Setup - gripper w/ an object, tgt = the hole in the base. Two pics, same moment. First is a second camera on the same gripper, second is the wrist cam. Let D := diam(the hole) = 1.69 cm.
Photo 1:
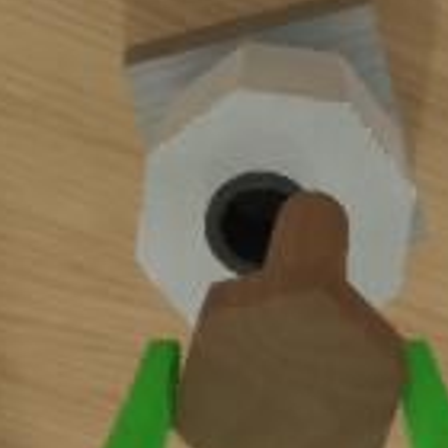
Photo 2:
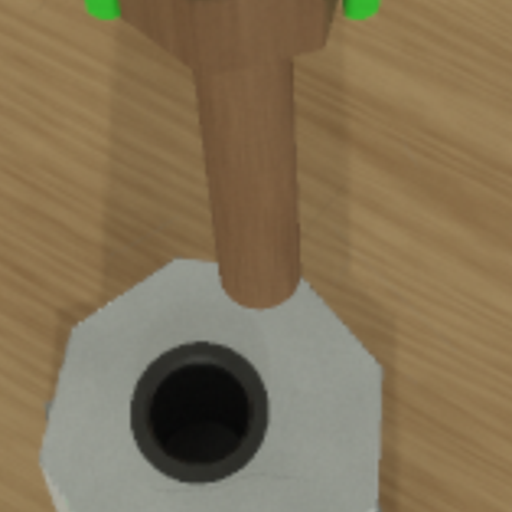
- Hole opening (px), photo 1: [261, 226]
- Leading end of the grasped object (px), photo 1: [312, 225]
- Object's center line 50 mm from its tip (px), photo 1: [296, 331]
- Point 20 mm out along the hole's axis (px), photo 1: [257, 264]
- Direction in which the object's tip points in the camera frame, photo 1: [0.07, -0.20, 0.98]
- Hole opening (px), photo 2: [199, 408]
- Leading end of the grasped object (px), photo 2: [260, 272]
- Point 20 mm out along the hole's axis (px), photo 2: [195, 355]
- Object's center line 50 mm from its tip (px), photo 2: [241, 51]
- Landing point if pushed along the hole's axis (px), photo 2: [259, 348]
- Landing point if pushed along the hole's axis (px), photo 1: [311, 178]

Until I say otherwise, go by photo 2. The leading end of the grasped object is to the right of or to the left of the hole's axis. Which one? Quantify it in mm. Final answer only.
Right, 10.5 mm

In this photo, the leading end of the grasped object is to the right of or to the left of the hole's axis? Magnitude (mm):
Right, 10.5 mm

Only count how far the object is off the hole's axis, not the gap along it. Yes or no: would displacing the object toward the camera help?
Yes

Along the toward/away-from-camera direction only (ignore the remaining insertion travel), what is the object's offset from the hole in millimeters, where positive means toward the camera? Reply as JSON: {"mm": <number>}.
{"mm": -10.1}

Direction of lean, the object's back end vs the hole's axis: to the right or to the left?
Left

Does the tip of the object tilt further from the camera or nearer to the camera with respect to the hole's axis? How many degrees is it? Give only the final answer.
Nearer, 4°

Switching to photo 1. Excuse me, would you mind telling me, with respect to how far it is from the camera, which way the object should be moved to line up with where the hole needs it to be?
Farther from the camera

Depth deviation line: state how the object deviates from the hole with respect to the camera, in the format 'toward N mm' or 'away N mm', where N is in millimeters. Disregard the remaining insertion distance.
toward 10.8 mm
